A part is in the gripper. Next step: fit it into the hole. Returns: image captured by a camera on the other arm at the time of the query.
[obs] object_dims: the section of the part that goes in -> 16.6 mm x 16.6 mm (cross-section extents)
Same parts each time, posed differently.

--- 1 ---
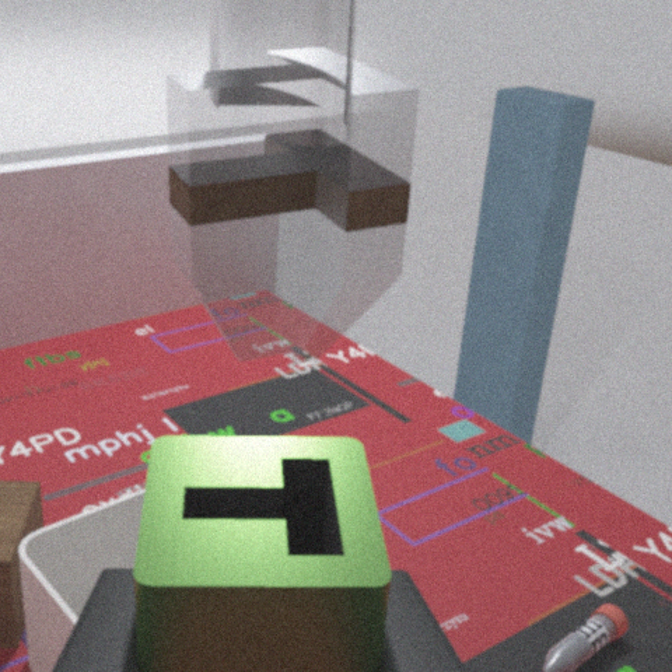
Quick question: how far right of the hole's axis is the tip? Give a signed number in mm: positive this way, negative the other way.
+0.5
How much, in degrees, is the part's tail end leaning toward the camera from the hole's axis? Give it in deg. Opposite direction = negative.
+1
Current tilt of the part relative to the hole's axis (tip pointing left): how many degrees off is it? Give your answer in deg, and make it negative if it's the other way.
-1
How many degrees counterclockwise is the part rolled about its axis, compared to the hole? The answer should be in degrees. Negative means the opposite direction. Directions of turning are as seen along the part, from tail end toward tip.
+21
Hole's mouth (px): [259, 502]

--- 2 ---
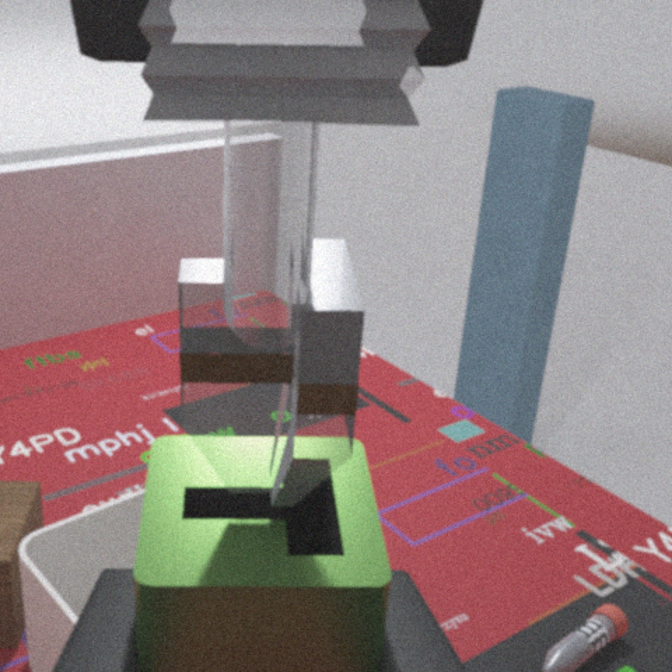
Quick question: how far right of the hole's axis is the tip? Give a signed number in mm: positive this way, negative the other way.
0.0
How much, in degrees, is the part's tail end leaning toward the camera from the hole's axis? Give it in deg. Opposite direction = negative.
0
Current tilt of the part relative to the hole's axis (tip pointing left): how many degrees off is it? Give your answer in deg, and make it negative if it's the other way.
0
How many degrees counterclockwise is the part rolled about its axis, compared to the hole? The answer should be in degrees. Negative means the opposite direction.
0
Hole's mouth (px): [259, 502]

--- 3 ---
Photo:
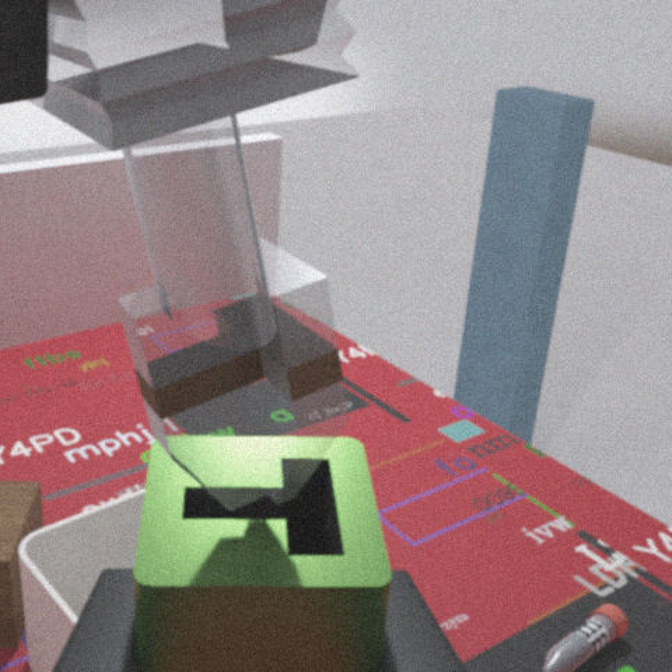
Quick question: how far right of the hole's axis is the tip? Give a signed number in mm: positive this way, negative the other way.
-0.7
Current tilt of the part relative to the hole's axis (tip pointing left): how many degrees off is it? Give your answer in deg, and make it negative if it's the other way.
-11
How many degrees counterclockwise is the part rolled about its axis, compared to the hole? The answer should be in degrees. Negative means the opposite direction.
+25
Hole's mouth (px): [259, 502]

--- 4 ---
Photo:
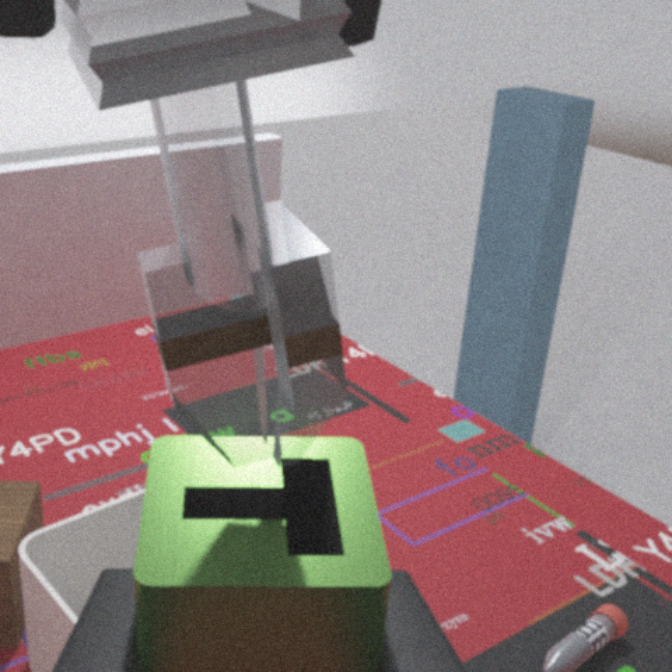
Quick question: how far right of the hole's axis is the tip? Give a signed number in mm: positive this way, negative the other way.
-0.1
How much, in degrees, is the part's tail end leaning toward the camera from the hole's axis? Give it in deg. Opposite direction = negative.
0
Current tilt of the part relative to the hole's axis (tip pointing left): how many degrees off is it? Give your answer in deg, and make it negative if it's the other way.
-10
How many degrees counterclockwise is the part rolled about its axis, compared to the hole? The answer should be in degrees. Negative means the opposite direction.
+14
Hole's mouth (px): [259, 502]

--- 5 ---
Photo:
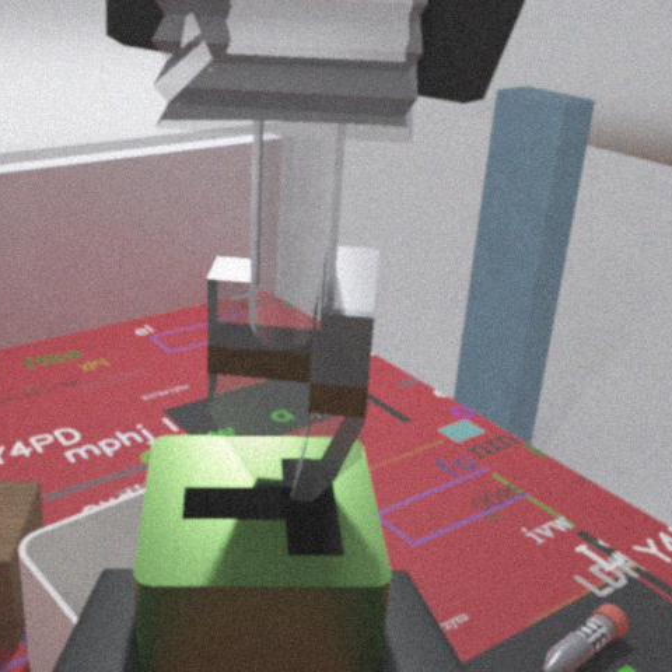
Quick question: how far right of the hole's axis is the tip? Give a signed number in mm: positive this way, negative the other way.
+2.7
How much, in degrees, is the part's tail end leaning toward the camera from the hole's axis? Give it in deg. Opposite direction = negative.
0
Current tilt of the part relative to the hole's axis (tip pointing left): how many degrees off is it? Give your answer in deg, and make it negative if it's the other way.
0
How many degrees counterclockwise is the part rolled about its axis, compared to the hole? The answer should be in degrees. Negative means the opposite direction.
-10
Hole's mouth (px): [259, 502]

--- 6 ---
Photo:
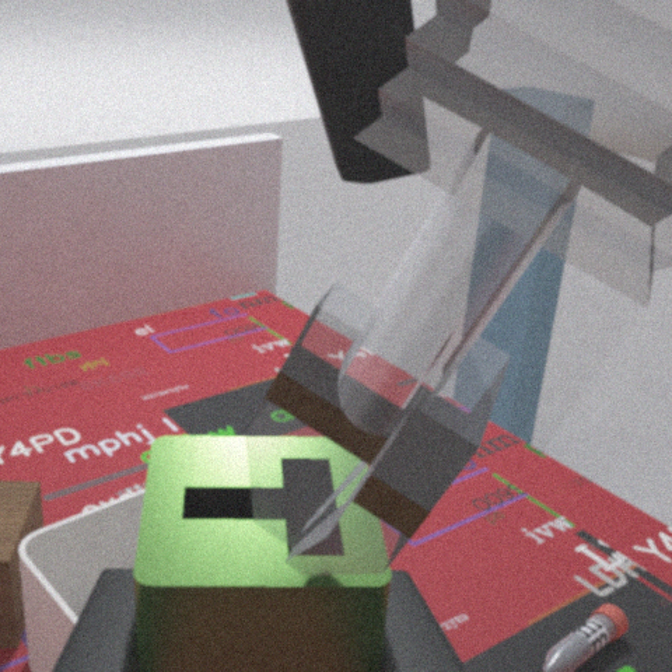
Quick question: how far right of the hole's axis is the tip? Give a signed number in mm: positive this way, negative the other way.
+2.9
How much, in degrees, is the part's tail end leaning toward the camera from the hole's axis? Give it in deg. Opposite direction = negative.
+7
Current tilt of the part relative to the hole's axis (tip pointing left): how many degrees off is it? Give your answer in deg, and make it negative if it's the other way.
+22
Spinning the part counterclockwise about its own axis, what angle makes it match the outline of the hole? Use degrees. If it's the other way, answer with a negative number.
+24
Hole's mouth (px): [259, 502]

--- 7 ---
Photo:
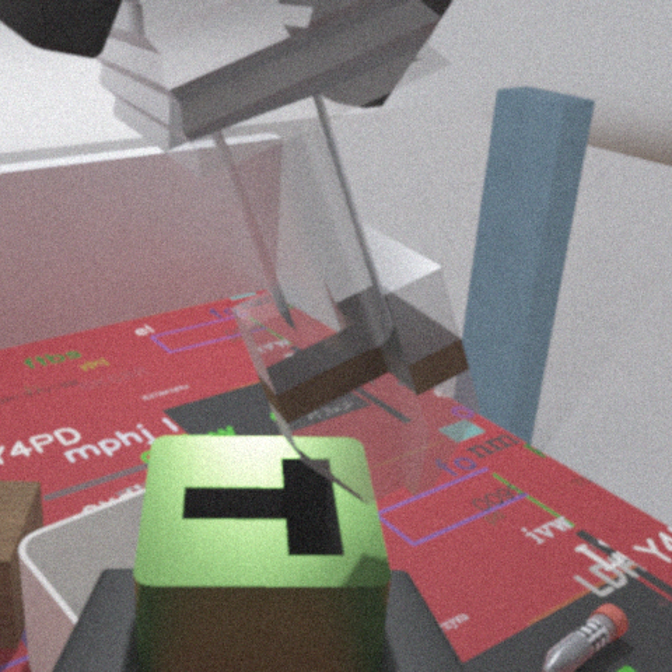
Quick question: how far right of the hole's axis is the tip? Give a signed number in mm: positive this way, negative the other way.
+13.9
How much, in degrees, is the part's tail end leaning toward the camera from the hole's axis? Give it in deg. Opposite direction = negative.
+3
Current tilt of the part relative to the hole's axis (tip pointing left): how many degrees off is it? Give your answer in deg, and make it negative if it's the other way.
-20
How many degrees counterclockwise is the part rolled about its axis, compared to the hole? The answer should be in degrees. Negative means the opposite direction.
+19
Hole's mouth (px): [259, 502]

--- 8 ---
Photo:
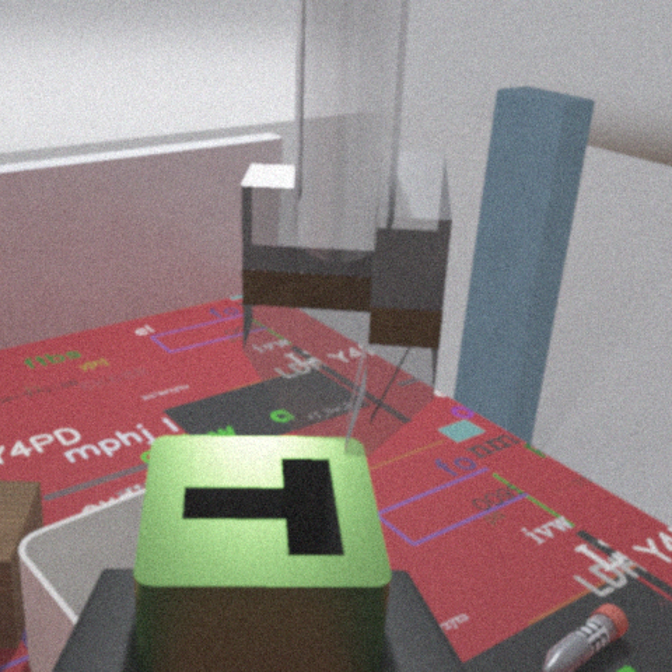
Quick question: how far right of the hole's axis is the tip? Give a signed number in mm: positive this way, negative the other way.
+7.2
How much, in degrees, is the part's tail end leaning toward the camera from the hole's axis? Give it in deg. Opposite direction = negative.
+1
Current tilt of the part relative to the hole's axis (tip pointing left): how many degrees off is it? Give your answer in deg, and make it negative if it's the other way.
-1
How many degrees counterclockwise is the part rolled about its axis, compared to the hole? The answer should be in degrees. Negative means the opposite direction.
-10
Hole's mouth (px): [259, 502]
